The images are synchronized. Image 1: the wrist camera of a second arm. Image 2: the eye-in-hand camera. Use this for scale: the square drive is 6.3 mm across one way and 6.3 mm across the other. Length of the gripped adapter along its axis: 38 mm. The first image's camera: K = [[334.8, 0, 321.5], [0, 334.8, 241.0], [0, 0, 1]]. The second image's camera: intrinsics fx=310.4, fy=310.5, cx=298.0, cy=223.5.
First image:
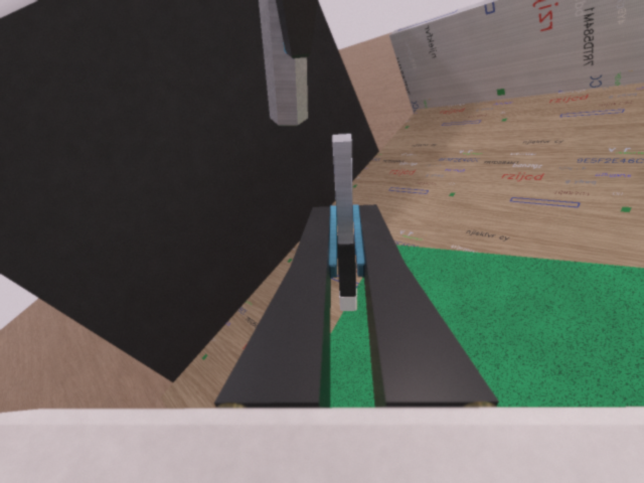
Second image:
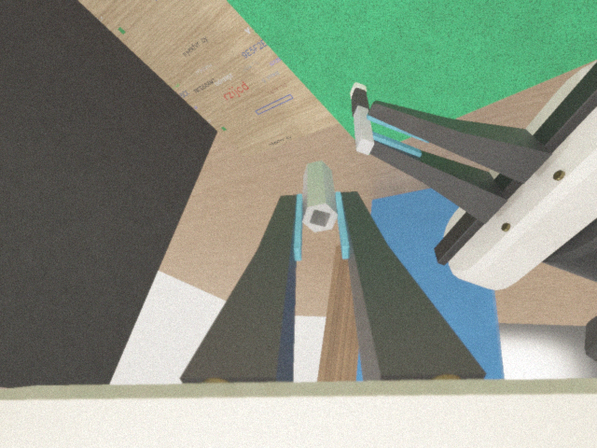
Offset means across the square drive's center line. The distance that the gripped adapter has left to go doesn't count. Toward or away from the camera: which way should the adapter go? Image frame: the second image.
Toward the camera
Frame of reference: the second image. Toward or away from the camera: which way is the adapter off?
Away from the camera
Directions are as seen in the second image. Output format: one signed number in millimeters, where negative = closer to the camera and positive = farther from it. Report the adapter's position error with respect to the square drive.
12.1
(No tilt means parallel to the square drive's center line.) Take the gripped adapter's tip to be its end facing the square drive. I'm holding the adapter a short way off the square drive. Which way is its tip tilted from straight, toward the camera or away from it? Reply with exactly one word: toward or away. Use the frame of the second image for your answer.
away
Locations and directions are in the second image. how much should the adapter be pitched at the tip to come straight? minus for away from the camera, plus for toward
+3.3°
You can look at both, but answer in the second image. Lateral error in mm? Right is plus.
-22.2 mm
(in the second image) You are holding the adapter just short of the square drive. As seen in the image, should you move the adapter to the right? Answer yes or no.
Yes
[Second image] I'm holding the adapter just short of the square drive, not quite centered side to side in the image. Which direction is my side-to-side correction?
Rightward.
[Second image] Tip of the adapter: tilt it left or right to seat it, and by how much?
Right by 5.2°
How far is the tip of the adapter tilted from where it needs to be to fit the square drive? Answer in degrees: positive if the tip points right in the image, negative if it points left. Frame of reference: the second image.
-5.2°
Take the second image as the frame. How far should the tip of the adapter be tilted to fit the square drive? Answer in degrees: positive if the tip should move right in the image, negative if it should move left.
+5.2°
